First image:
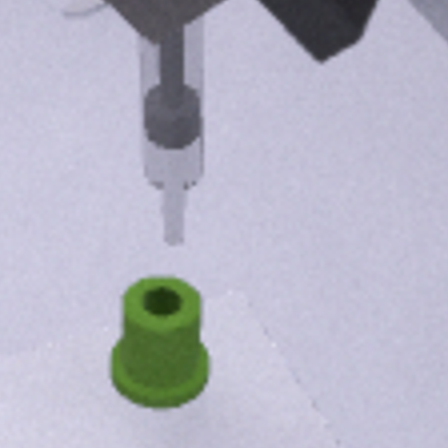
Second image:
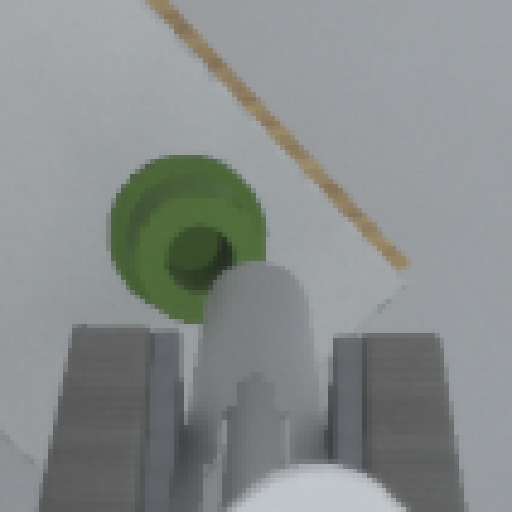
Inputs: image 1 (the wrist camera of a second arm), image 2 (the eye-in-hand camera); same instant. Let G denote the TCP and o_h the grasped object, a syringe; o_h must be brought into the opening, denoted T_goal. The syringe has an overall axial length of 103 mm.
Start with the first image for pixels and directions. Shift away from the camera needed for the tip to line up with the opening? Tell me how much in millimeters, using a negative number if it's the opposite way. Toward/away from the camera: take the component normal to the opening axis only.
-5
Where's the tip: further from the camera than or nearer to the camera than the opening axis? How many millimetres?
Further, 5 mm
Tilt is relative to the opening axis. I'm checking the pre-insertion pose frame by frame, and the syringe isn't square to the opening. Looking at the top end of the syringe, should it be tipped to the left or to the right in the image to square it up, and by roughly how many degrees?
To the right, about 2.2°
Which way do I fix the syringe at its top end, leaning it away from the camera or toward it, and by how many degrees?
Away from the camera, 7.3°
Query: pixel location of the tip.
(174, 238)
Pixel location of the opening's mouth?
(162, 301)
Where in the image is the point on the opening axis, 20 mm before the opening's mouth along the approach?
(165, 210)
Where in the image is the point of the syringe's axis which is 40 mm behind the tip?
(171, 55)
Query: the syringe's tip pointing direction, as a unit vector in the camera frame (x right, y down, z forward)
[0.04, 0.56, 0.83]
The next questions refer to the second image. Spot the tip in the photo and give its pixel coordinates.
(258, 278)
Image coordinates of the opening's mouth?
(200, 259)
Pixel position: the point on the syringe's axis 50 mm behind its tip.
(255, 418)
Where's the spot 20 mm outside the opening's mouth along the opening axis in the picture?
(220, 298)
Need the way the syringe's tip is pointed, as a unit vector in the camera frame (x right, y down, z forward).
[-0.01, -0.31, 0.95]
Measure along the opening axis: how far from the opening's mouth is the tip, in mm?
10 mm
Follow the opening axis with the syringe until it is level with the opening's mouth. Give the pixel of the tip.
(245, 259)
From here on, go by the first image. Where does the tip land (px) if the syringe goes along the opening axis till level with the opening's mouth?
(172, 284)
